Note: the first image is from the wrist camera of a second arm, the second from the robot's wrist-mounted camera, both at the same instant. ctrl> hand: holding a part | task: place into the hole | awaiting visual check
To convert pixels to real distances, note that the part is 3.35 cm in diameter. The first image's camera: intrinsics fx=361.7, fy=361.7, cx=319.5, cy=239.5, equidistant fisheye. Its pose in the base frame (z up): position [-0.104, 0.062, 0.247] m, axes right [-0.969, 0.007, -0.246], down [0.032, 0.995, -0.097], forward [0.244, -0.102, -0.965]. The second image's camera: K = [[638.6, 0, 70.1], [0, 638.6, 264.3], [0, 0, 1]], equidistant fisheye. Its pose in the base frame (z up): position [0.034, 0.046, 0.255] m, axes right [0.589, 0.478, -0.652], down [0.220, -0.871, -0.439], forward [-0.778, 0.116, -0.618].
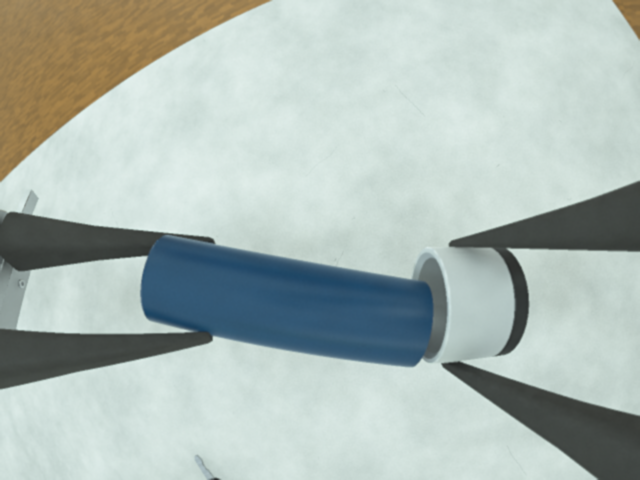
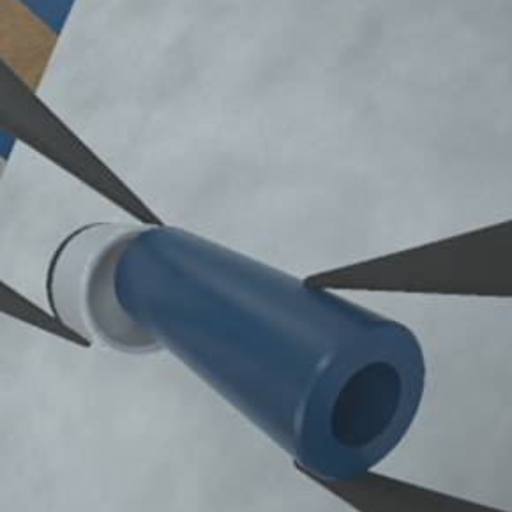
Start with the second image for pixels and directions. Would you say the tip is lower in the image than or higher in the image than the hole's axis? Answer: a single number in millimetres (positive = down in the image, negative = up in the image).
-6
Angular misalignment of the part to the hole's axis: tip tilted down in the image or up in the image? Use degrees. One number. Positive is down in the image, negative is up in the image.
-10
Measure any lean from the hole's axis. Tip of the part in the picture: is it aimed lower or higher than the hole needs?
higher
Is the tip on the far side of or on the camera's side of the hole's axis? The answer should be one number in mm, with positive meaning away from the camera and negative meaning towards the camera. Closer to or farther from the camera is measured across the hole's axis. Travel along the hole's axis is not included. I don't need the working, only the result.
+4
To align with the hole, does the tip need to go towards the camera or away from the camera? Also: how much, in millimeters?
Towards, 4 mm
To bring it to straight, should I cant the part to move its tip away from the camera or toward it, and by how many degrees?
Tip toward the camera, 4°
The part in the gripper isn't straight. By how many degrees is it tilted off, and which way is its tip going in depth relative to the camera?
4°, tip away from the camera
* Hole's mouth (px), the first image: (426, 305)
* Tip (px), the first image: (415, 324)
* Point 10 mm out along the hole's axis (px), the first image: (401, 306)
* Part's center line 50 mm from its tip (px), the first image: (284, 303)
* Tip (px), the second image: (163, 277)
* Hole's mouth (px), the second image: (143, 292)
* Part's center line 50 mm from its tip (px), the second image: (241, 326)
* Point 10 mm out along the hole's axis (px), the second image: (158, 296)
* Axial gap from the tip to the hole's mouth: 4 mm
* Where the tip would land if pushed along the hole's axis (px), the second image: (157, 276)
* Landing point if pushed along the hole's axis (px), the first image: (424, 323)
